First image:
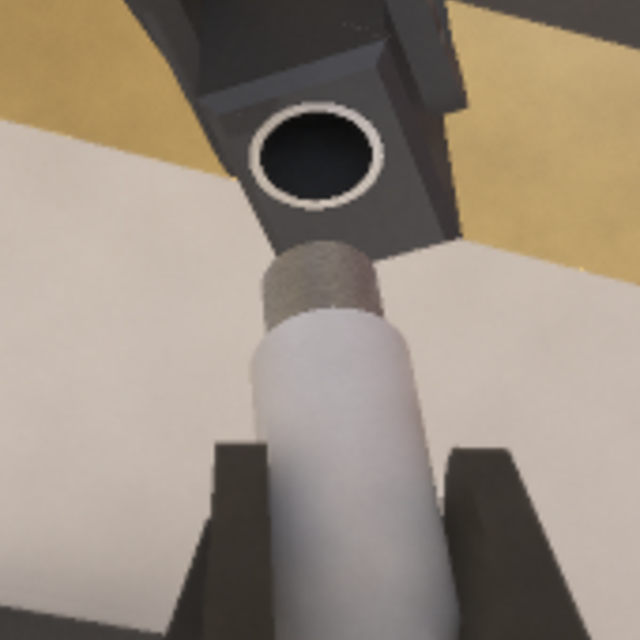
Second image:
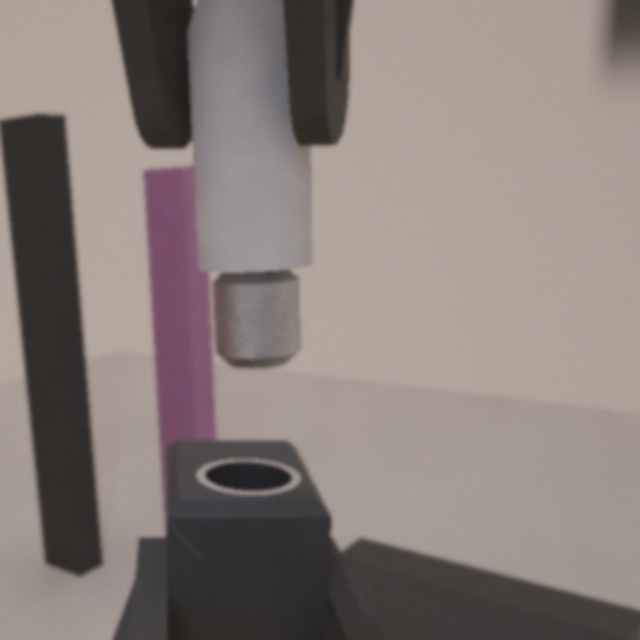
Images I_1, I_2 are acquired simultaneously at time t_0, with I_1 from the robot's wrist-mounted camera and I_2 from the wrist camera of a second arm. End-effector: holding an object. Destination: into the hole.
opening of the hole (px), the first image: (316, 156)
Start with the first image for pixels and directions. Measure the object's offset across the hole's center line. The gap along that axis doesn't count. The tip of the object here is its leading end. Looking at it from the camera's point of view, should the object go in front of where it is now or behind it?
front
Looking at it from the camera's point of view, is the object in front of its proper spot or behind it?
behind
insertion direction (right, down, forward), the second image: [0.00, 0.97, 0.26]
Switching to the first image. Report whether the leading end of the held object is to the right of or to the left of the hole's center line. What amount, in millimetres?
0 mm
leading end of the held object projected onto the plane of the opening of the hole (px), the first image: (314, 177)
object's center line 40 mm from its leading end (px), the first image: (359, 579)
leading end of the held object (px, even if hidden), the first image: (318, 273)
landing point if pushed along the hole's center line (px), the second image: (254, 469)
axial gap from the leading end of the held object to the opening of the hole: 17 mm
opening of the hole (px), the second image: (248, 476)
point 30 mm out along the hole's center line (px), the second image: (254, 273)
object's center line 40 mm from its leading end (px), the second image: (249, 72)
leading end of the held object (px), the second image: (258, 362)
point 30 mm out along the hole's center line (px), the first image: (324, 339)
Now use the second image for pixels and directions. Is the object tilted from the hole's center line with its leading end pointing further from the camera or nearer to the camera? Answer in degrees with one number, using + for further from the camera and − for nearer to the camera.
-1
